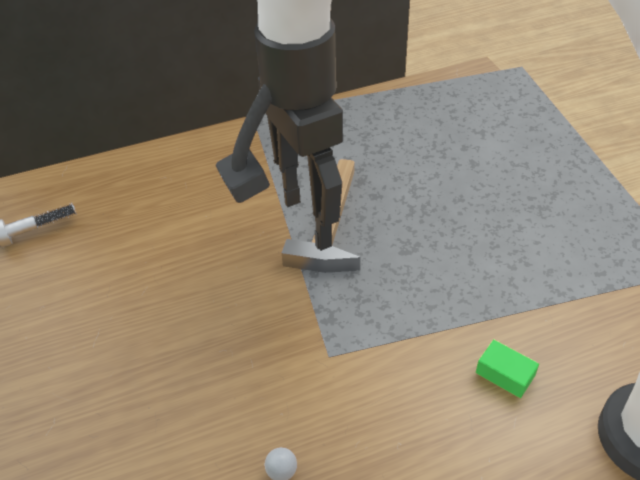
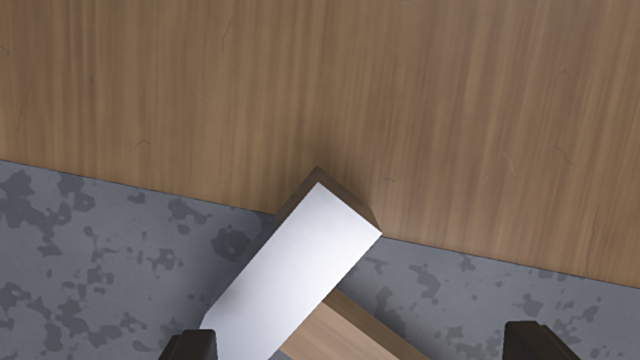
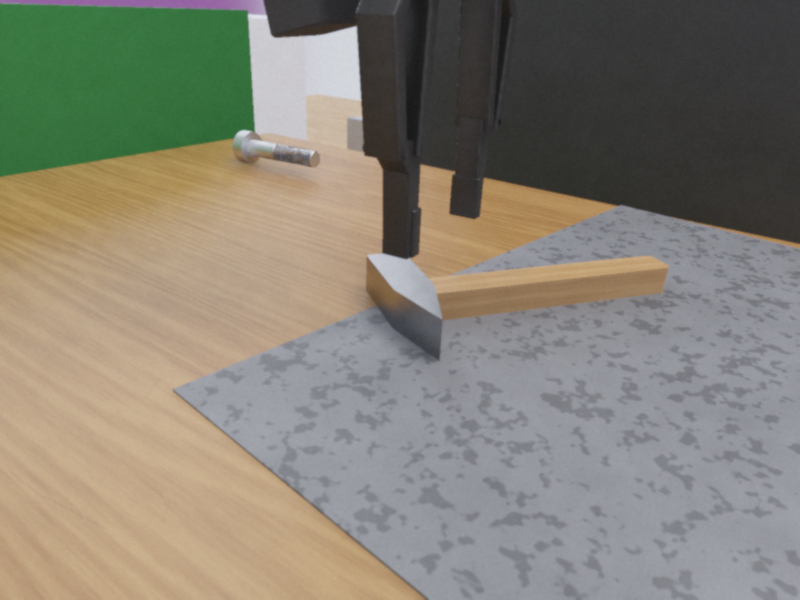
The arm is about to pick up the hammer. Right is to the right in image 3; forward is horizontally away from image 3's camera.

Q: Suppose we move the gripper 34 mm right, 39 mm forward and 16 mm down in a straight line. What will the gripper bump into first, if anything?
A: Nothing
